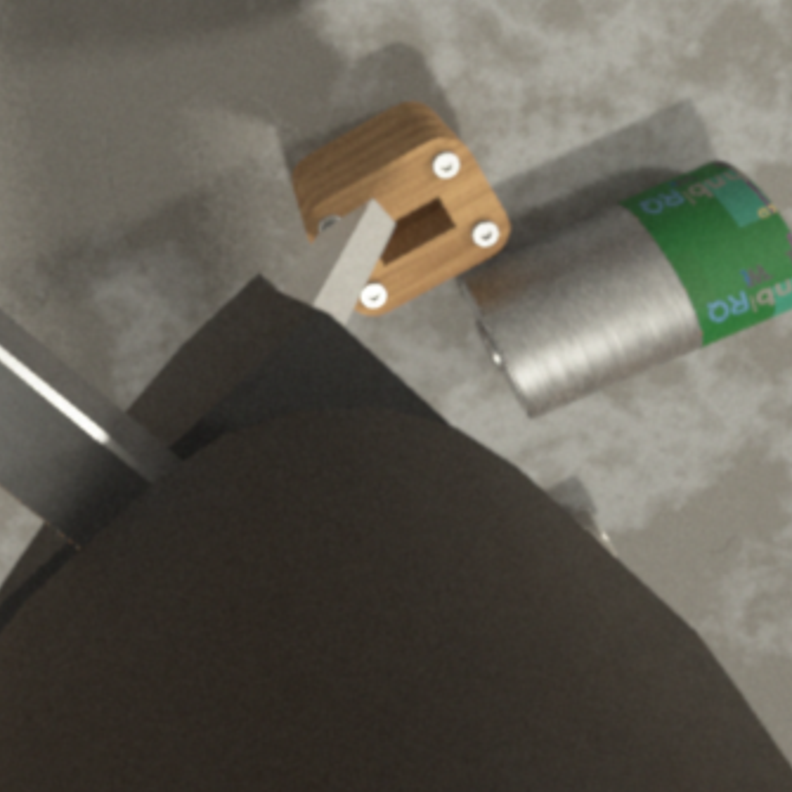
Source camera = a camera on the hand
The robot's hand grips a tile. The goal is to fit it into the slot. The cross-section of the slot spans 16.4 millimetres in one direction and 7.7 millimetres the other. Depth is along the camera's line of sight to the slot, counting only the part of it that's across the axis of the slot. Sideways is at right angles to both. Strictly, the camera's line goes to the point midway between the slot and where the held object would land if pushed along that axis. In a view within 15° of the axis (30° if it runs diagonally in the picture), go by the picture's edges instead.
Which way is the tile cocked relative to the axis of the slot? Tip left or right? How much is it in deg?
28 degrees right
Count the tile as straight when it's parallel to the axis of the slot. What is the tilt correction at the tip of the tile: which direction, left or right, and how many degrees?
Left, 28°
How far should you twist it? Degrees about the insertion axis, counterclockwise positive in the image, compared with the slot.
-14
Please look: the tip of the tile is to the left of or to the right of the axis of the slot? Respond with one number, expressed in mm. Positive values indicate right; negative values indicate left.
-9.3
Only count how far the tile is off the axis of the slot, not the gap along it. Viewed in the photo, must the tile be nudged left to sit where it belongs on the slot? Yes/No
No
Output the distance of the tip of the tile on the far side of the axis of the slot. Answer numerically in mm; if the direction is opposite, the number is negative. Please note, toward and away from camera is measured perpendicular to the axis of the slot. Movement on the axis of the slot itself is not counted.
-8.3
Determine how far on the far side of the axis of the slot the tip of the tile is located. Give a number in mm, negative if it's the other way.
-8.3
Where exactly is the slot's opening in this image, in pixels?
(411, 231)
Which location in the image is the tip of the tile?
(356, 228)
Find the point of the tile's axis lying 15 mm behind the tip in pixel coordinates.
(331, 272)
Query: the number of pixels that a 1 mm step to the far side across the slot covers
4.7
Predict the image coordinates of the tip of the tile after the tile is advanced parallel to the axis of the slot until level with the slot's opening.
(351, 217)
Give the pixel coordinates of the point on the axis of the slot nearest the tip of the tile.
(418, 243)
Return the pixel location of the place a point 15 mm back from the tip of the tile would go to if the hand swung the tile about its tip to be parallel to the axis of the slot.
(371, 262)
